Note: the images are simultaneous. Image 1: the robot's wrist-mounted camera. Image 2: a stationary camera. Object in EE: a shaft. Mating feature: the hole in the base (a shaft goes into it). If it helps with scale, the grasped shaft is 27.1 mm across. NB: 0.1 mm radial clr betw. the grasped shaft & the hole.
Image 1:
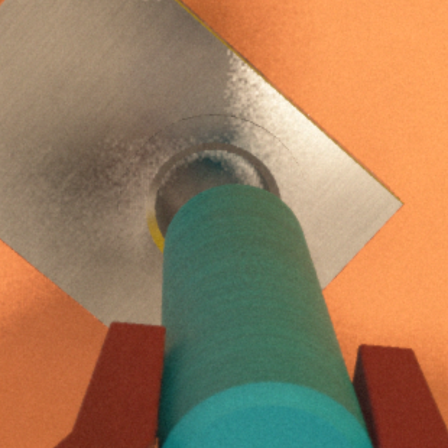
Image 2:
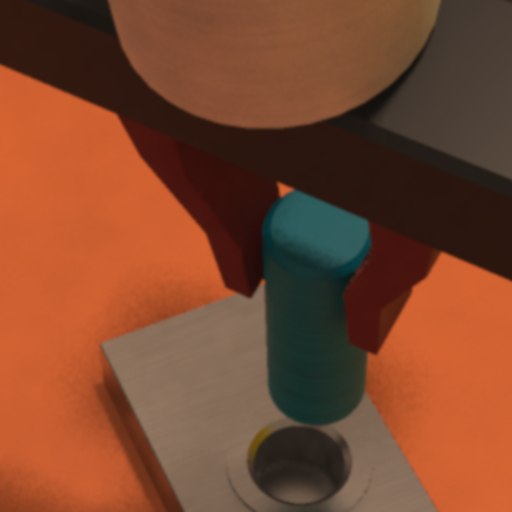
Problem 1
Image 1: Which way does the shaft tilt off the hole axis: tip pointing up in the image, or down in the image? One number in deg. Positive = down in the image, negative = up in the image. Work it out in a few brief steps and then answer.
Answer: Tip at [234, 248]
50 mm back along its center line: [250, 368]
If it were straight, that would be at [242, 329]
The difference has a component of 40.5 px down in the image
At about 6.44 px/mm, that's 40.5 / 6.44 = 6.3 mm
Its rear end leans asin(6.3 / 50) = 7° that way, so its tip points up in the image
So: -7
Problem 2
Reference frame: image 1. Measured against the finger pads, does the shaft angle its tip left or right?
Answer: left
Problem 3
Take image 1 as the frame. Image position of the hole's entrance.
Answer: [213, 210]
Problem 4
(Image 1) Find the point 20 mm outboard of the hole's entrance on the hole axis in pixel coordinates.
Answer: [214, 229]
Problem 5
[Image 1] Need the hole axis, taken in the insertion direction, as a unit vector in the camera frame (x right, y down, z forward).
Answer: [-0.01, -0.22, 0.97]
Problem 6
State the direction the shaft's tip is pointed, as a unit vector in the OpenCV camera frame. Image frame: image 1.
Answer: [-0.04, -0.34, 0.94]
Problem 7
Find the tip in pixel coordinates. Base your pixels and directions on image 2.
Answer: [316, 385]
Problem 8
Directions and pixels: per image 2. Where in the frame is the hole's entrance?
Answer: [299, 460]
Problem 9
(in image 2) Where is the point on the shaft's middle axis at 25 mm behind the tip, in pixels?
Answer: [317, 342]
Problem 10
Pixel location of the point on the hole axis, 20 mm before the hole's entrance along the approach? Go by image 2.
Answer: [301, 423]
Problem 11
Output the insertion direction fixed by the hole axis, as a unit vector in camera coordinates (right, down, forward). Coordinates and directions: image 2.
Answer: [0.03, 0.59, 0.81]
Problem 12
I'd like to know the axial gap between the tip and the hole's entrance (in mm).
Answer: 40.5
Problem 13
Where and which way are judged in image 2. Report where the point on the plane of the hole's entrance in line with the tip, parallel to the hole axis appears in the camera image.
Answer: [311, 462]
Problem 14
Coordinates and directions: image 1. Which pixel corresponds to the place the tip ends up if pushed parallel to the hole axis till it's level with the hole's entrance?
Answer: [229, 206]
